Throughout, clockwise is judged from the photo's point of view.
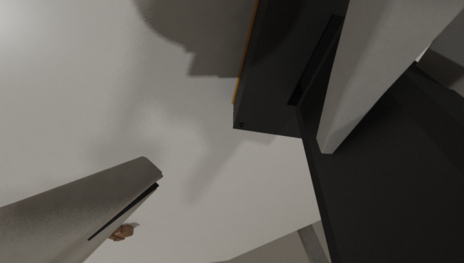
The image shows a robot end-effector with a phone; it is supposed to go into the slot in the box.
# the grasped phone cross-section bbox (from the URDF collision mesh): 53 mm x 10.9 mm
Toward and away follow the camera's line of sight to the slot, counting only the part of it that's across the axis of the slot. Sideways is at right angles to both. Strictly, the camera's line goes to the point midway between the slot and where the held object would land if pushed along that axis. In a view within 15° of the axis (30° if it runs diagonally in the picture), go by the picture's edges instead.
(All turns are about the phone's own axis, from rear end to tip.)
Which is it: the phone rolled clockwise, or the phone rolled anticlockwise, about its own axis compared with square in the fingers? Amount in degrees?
8° clockwise

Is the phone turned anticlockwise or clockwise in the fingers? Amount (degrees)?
8° clockwise
